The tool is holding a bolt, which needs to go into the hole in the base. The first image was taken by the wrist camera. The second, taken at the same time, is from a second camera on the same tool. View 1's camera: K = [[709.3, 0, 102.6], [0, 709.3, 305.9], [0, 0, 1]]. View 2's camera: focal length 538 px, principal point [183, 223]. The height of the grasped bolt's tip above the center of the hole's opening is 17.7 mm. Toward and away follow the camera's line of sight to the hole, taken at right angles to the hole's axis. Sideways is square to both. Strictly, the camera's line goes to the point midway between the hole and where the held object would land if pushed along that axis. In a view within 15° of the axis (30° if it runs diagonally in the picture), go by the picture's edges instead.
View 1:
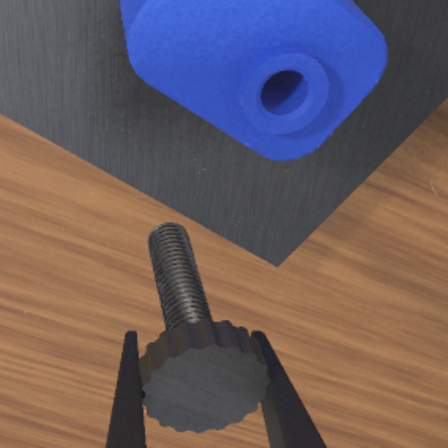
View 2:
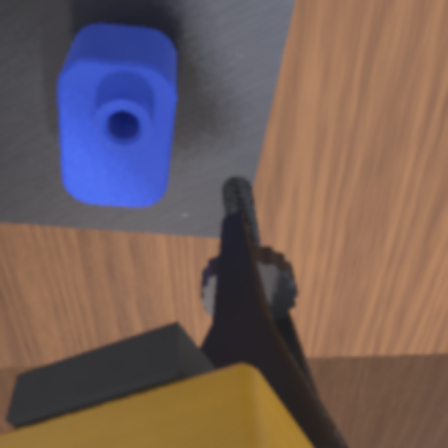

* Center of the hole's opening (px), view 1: [285, 95]
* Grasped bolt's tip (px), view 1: [167, 238]
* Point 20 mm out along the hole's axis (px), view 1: [307, 136]
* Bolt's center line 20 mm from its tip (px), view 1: [181, 293]
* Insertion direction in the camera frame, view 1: [-0.04, -0.65, 0.76]
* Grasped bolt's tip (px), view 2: [236, 188]
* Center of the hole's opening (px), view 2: [123, 127]
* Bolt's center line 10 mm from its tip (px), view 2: [238, 206]
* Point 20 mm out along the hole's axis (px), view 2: [117, 160]
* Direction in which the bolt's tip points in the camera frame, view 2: [0.01, -0.61, 0.79]
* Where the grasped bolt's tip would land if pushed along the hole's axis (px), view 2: [232, 157]
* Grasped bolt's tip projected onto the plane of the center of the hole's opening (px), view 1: [160, 198]
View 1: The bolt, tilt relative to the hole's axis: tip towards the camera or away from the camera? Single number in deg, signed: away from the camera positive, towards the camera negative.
-1
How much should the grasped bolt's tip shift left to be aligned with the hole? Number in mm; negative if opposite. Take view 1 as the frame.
-35.7
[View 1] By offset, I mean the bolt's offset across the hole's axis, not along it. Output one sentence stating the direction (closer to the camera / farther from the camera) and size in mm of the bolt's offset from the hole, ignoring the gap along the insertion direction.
The bolt is 14.9 mm farther from the camera.
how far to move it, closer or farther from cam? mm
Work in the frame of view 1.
closer, 14.9 mm
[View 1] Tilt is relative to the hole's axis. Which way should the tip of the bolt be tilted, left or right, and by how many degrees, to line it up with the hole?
Right, 2 degrees
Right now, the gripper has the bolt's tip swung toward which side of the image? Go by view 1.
Left
